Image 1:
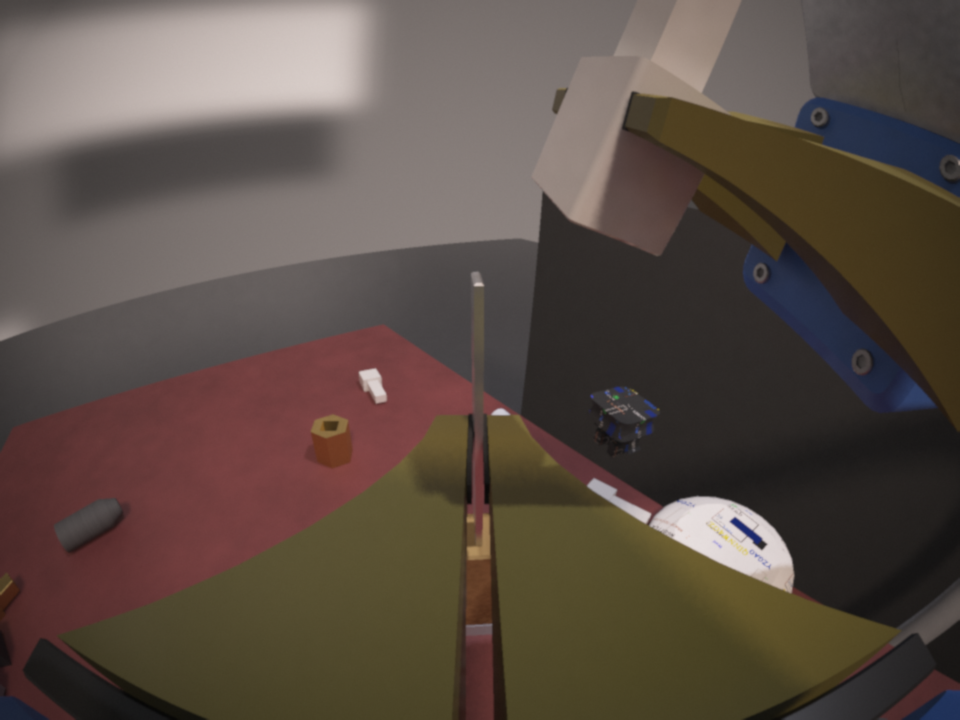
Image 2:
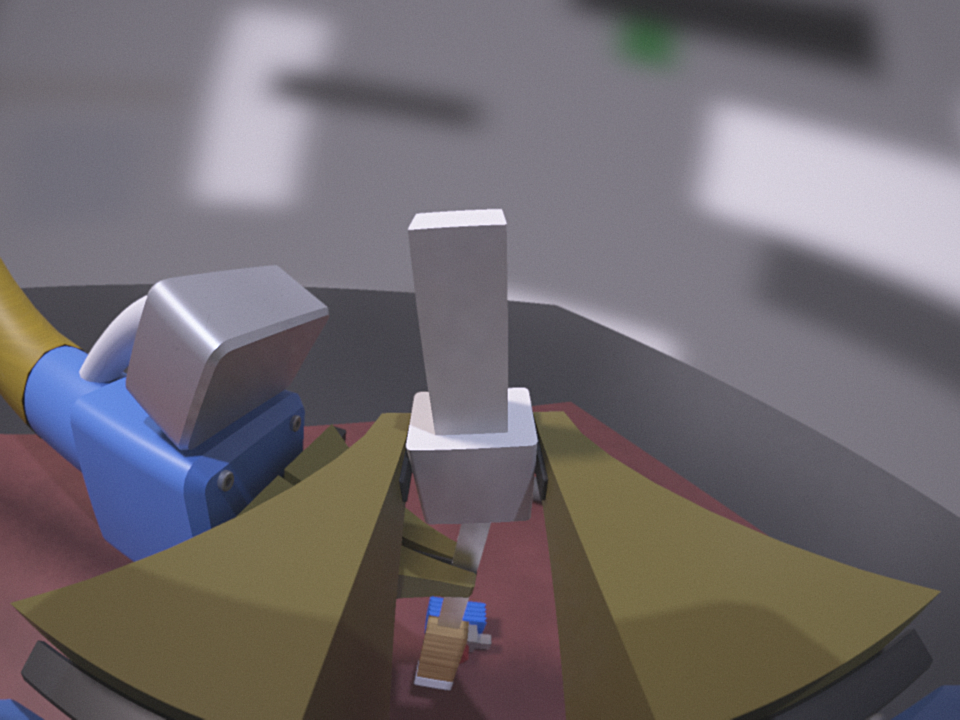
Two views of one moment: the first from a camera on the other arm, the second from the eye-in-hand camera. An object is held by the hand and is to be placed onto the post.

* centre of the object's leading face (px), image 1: (590, 212)
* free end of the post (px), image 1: (477, 276)
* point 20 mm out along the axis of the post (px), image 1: (477, 129)
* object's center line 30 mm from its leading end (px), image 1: (681, 13)
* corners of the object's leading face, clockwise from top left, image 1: (529, 177), (605, 206), (662, 259), (568, 222)
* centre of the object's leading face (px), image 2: (477, 494)
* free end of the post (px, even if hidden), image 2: (483, 493)
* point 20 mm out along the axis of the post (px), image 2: (502, 415)
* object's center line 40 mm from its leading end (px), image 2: (462, 291)
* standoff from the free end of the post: 9.5 mm
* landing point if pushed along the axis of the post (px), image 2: (467, 532)
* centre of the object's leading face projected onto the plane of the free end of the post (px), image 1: (585, 281)
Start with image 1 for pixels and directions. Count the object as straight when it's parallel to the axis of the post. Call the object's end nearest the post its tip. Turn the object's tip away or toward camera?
toward
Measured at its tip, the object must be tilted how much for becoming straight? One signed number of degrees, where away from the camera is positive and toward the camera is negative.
-9°
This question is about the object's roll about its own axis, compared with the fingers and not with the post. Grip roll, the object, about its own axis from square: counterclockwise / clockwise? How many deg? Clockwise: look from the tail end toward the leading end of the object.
0 degrees
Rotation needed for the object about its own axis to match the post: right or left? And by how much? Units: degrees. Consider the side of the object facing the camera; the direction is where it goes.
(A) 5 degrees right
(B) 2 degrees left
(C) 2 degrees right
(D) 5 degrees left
D
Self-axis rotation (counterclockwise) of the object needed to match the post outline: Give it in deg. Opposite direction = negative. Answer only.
-5
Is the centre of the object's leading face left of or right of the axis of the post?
right
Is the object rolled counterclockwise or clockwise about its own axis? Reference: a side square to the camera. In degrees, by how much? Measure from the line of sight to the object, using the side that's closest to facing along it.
counterclockwise, 27 degrees
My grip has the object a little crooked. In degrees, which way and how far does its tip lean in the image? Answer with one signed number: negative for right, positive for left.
20°
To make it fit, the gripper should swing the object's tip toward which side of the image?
Right
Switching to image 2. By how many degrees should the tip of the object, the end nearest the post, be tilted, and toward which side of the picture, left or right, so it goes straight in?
11° to the left
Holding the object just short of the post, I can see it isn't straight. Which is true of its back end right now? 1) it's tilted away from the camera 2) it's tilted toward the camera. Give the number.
2
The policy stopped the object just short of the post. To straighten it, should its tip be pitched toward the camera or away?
Its tip should be pitched toward the camera.
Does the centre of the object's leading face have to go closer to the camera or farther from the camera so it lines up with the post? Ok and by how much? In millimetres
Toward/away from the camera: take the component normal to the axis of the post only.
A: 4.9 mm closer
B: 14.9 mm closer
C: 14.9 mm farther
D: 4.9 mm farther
C
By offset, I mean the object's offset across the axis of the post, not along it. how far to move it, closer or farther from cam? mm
farther, 14.9 mm
